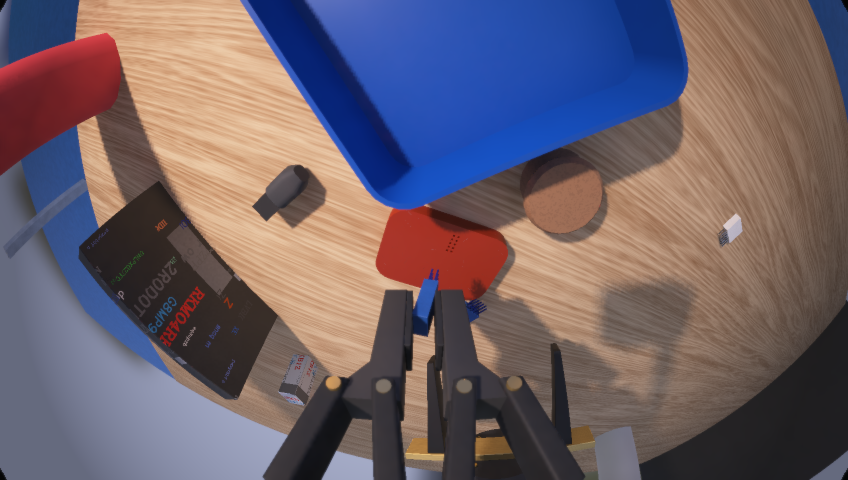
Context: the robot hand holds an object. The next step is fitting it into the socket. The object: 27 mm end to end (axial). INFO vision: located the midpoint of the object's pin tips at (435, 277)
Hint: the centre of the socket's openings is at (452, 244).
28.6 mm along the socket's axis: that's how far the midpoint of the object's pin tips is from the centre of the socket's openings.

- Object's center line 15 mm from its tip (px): (427, 302)
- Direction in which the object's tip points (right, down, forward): [0.24, -0.61, 0.76]
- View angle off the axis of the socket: 36°
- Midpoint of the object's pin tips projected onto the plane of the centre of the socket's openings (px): (438, 240)
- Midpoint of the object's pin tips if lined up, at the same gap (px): (452, 281)
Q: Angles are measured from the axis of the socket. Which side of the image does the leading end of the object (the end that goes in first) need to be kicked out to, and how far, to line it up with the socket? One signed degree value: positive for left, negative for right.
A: 9°
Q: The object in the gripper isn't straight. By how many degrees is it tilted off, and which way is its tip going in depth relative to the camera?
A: 3°, tip toward the camera
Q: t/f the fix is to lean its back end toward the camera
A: true
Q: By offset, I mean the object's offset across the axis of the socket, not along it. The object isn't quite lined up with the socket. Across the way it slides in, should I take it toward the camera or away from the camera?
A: away
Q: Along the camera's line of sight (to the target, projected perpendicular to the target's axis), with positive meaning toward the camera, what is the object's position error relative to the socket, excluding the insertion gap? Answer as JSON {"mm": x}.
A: {"mm": 1.7}
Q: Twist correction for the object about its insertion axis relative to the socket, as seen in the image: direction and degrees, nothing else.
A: clockwise 18°
